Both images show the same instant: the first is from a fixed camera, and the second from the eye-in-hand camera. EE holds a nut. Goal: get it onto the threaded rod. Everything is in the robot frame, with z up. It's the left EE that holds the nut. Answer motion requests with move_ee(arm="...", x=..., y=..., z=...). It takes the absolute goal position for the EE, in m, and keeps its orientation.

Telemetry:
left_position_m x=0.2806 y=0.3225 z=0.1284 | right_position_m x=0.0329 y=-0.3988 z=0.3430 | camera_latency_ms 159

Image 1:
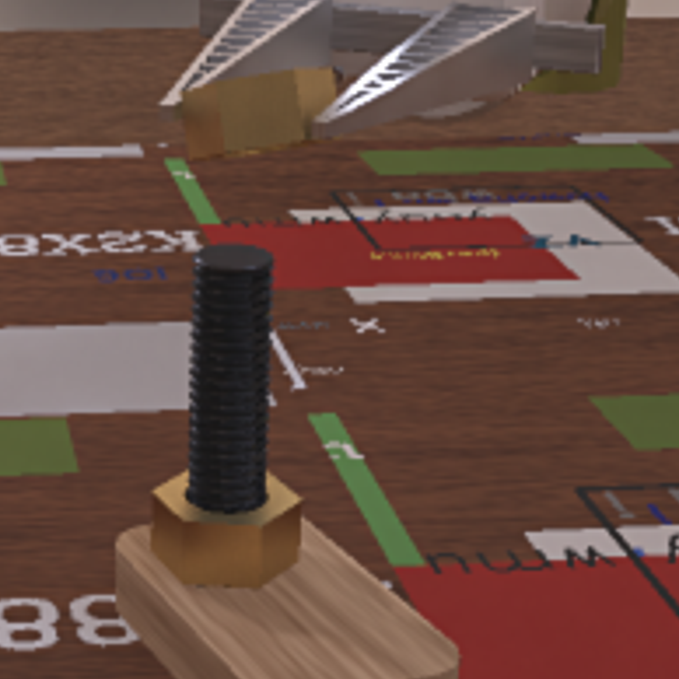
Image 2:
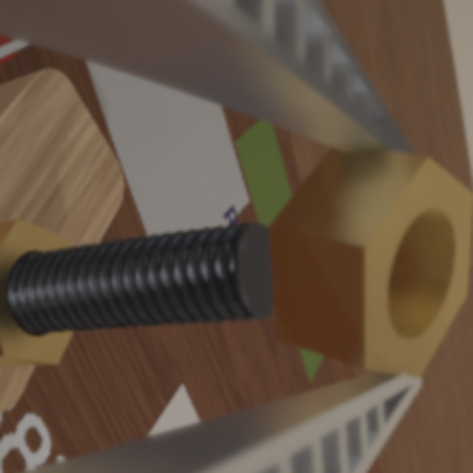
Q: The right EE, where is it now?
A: x=0.0329 y=-0.3988 z=0.3430

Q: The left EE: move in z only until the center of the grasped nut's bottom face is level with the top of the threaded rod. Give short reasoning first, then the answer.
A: Now at x=0.2806 y=0.3225 z=0.1284
Move by x=0.0000 y=0.0000 z=-0.0217
x: 0.2806 + 0.0000 = 0.2806
y: 0.3225 + 0.0000 = 0.3225
z: 0.1284 - 0.0217 = 0.1067
=> move_ee(arm="left", x=0.2806, y=0.3225, z=0.1067)

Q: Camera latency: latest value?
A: 159 ms
